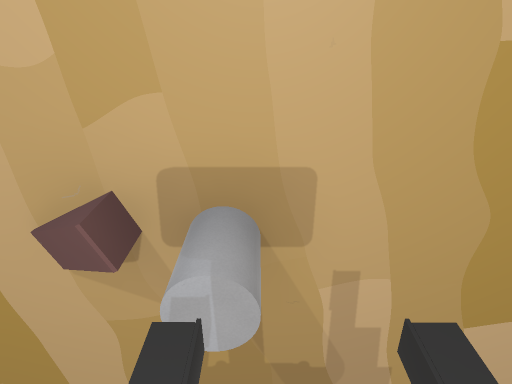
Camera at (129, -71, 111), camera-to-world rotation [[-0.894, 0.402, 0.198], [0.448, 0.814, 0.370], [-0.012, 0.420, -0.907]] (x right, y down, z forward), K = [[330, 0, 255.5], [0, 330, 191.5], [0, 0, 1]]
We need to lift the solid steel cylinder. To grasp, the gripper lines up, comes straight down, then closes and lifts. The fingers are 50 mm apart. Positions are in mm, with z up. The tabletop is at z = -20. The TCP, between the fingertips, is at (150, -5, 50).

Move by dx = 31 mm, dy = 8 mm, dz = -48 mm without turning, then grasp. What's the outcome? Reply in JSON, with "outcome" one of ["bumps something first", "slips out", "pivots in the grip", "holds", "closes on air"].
{"outcome": "holds"}

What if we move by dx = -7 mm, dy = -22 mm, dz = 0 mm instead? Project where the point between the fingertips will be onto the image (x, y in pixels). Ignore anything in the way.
(290, 260)

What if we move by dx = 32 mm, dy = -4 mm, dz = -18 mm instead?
(196, 313)

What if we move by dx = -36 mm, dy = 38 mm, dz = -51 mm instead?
(404, 267)

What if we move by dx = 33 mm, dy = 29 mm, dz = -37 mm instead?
(243, 332)
